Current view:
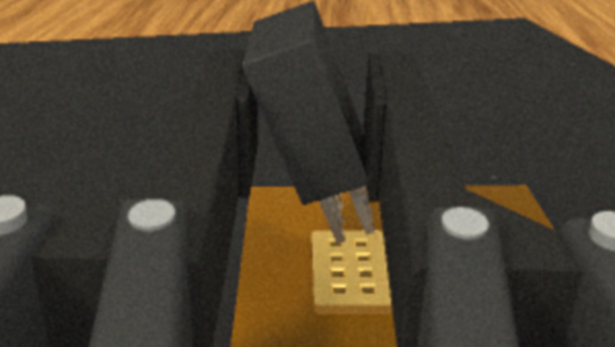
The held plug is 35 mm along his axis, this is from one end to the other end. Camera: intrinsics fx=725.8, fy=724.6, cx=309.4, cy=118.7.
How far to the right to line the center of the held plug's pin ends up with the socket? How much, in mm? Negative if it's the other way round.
0

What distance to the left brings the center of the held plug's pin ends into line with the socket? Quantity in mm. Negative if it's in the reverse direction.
0

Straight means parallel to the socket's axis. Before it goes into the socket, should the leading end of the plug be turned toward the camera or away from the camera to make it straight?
toward

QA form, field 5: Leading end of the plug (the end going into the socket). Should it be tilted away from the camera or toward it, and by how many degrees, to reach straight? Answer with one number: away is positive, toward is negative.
-3°

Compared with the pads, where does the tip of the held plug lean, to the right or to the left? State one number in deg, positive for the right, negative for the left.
+21

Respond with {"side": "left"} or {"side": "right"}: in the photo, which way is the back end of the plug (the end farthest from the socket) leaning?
{"side": "left"}

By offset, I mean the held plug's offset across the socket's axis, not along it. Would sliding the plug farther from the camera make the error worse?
No

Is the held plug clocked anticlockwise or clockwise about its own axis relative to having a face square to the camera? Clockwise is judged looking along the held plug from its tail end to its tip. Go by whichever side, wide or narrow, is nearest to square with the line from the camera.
Clockwise

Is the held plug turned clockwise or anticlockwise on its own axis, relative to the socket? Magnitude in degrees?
Clockwise, 2 deg
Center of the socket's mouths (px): [351, 264]
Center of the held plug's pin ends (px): [353, 211]
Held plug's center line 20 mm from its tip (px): [314, 113]
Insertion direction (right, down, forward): [0.00, 0.93, 0.38]
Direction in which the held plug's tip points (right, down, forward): [0.34, 0.86, 0.38]
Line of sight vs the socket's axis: 56 deg
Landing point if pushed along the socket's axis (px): [351, 274]
